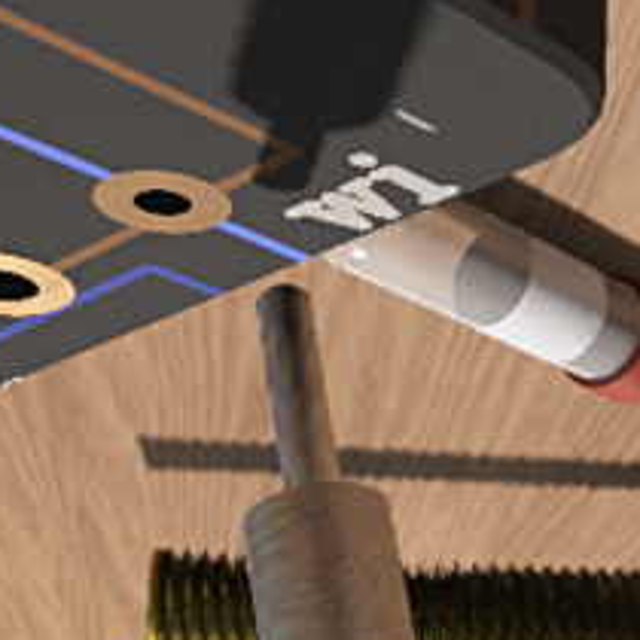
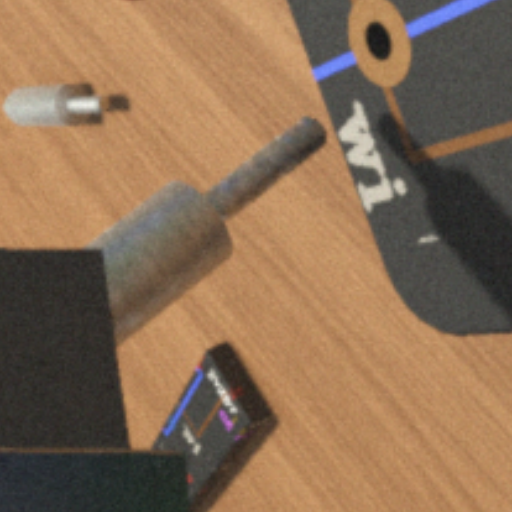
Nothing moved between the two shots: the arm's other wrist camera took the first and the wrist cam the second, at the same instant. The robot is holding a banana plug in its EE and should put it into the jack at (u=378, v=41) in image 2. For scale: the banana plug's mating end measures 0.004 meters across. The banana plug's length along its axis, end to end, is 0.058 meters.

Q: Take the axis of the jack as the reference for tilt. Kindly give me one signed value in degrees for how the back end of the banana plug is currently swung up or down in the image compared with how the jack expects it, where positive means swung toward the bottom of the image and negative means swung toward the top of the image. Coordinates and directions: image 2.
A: +14.8°

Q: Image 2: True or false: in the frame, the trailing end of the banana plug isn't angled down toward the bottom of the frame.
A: False

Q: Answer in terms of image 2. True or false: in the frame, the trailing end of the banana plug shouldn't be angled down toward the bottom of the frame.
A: True

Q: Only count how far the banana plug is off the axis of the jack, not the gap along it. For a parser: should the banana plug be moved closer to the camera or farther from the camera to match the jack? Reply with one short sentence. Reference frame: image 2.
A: It should be moved closer to the camera.

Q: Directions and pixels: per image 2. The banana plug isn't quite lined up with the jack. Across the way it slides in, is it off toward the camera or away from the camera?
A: away

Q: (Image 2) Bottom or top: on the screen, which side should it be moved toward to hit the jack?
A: top

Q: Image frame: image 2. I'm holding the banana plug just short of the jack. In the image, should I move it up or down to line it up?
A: up
